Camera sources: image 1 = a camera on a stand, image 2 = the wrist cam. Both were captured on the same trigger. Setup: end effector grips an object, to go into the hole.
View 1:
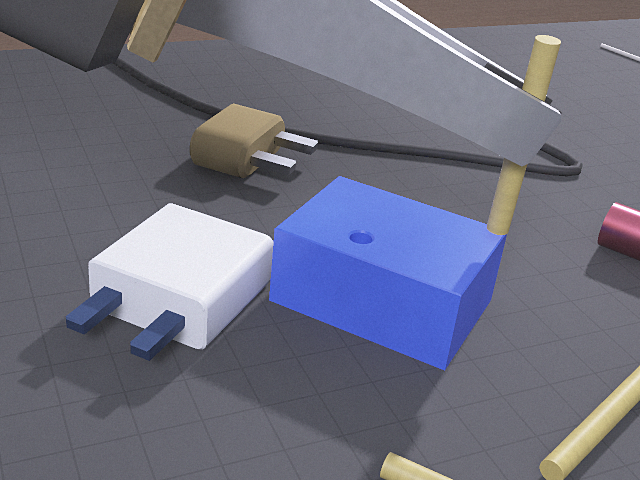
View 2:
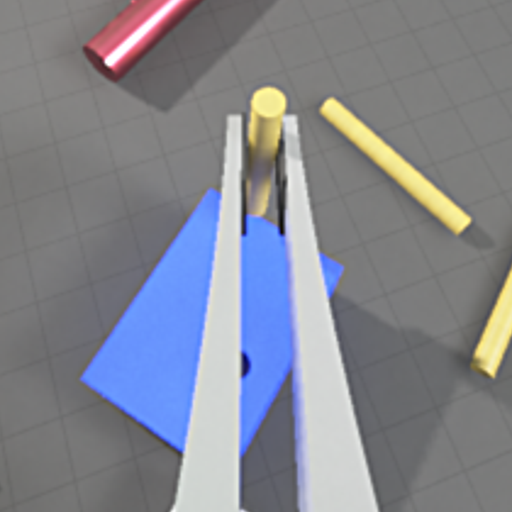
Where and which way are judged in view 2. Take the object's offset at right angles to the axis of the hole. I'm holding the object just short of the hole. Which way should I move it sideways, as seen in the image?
Left.
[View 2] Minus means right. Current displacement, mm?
-4.5 mm
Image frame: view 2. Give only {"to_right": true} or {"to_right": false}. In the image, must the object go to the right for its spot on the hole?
{"to_right": false}
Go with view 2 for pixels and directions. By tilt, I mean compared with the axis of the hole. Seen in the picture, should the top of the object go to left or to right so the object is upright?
left
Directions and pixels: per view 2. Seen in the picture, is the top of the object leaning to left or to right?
right
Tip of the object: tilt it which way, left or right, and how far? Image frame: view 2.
2° to the right
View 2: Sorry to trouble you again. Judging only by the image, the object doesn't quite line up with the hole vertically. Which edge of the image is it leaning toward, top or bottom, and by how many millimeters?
Top, 40.5 mm
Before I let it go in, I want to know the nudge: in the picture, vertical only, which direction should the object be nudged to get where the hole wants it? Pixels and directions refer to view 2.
Down
